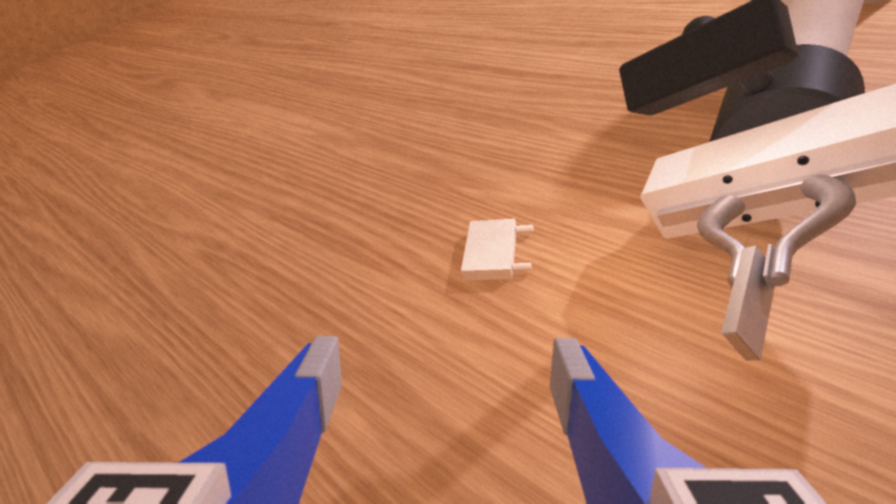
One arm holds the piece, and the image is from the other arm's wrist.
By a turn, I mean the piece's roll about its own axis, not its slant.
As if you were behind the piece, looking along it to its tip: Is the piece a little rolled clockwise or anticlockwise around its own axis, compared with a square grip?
Clockwise
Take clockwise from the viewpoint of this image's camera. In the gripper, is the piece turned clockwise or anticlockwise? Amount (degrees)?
9 deg anticlockwise
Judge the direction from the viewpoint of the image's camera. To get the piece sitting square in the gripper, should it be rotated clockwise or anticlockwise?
Clockwise
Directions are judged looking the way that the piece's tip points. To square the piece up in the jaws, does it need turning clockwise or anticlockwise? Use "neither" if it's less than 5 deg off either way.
Anticlockwise
